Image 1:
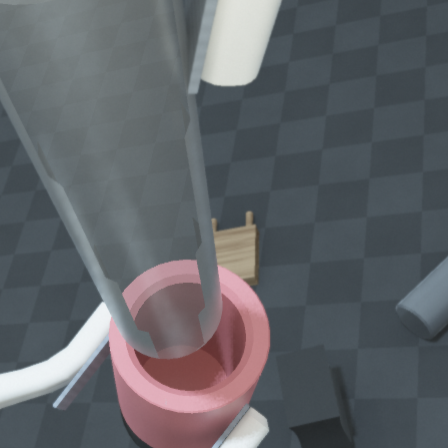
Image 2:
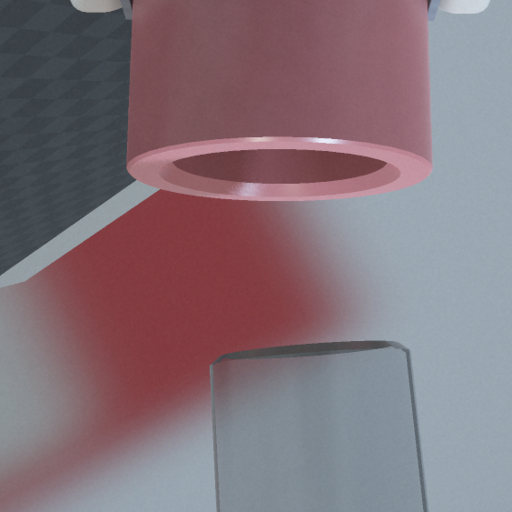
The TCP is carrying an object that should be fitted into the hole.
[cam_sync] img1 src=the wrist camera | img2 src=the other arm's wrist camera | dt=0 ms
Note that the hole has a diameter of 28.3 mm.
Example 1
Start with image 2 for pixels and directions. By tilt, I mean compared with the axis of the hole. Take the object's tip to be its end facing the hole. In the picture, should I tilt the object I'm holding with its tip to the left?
No

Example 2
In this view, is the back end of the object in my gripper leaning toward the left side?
No

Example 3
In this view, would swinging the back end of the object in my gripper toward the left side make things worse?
No

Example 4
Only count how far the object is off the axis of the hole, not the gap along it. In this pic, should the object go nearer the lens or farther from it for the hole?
Farther

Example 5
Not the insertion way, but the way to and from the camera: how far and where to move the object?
4.1 mm farther from the camera

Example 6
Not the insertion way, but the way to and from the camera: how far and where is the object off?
4.1 mm too close to the camera

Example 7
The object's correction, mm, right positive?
-3.7 mm

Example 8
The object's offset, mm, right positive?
3.7 mm

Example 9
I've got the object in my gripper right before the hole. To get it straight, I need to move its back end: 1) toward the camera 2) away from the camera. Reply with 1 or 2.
2
